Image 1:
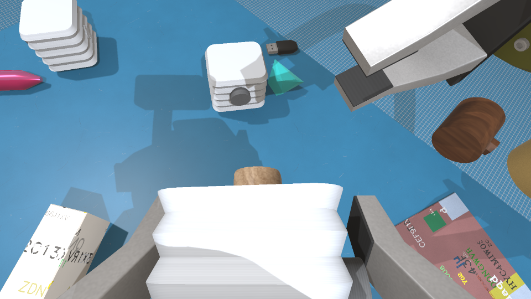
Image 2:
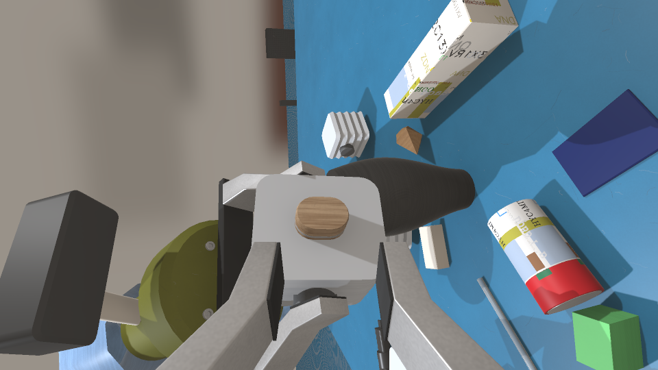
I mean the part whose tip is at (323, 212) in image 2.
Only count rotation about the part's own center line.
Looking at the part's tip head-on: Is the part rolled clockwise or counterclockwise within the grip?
clockwise
